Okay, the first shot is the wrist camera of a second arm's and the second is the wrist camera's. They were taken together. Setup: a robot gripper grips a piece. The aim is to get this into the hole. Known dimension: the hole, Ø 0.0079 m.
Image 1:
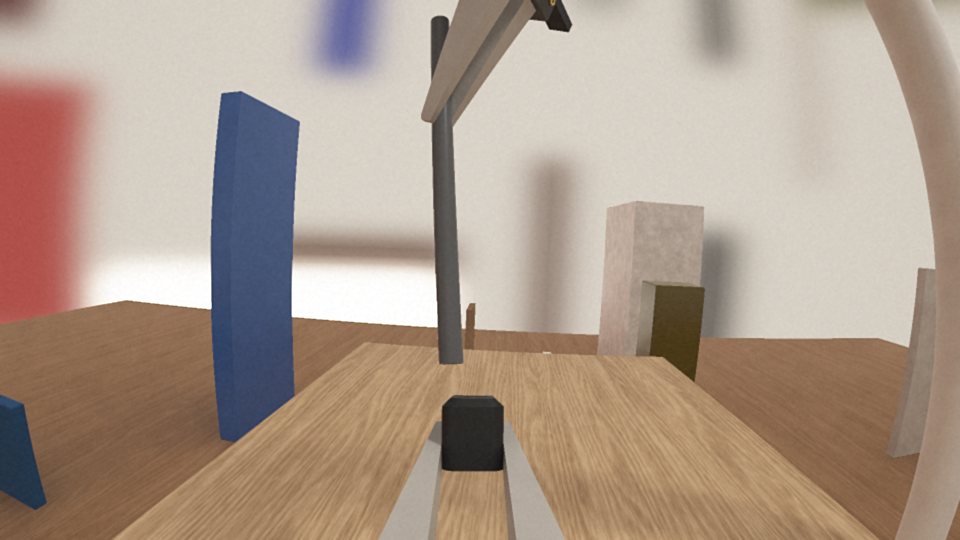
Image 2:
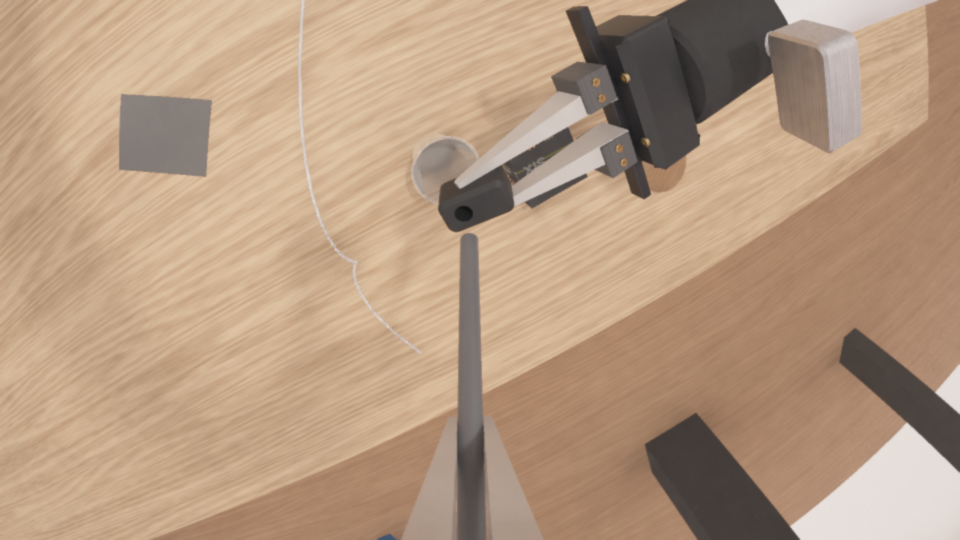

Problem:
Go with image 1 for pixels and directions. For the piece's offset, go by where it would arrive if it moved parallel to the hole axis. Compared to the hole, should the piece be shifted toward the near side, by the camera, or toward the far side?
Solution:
Toward the near side, 1 mm.
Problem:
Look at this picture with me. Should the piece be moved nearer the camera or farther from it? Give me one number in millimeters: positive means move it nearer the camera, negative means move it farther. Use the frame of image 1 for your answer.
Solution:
+1 mm
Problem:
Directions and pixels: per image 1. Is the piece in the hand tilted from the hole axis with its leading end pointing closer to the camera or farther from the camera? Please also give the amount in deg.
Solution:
2° closer
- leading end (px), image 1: (451, 363)
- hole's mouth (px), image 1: (474, 396)
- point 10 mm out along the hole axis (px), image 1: (474, 363)
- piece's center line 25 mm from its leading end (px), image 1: (447, 283)
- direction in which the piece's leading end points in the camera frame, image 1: [0.06, 0.97, -0.25]
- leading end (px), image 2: (469, 240)
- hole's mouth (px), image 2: (463, 213)
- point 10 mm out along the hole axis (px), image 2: (463, 226)
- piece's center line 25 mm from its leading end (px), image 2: (469, 282)
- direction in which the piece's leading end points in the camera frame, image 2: [-0.02, -0.67, 0.75]
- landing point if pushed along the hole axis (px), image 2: (469, 227)
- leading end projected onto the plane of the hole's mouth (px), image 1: (450, 395)
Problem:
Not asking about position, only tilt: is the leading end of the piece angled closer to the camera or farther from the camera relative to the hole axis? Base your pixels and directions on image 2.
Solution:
closer
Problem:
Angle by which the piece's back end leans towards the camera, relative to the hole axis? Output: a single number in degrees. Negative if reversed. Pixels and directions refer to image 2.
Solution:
-4
